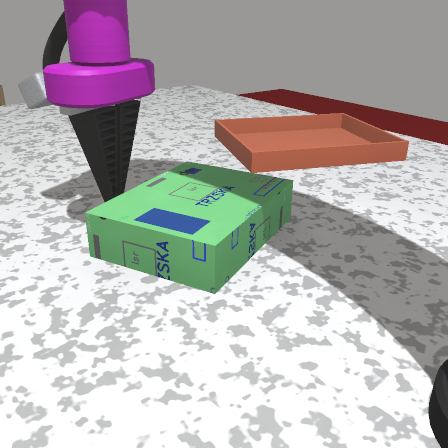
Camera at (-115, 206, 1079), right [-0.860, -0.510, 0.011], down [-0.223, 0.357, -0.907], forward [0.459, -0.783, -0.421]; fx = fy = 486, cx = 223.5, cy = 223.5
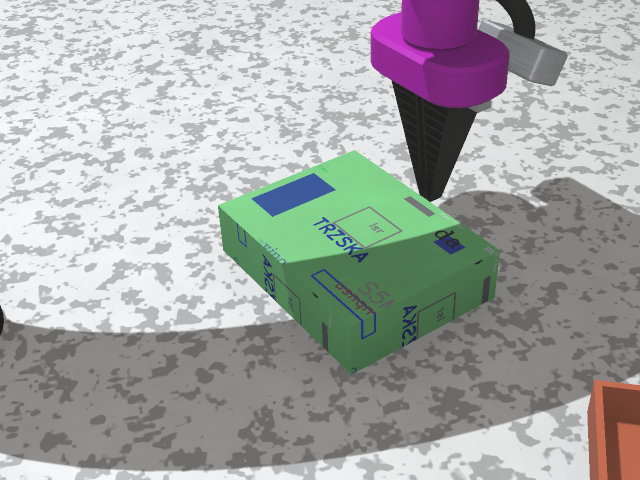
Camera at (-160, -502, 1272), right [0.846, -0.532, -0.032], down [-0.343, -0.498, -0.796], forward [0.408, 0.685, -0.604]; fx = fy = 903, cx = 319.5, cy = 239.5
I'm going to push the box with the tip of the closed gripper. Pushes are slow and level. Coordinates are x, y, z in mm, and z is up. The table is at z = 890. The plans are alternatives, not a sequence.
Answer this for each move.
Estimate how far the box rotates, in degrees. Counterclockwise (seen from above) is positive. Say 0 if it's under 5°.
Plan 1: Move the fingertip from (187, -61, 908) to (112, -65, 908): 20
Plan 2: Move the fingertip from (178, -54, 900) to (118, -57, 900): 18
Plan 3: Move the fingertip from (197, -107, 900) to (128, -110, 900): 0
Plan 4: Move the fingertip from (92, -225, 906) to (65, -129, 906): -20
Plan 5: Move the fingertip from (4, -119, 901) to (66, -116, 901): 0
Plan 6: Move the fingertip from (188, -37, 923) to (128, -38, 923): 12
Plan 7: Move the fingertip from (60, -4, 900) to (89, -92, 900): 0
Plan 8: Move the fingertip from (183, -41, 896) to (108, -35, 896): 24
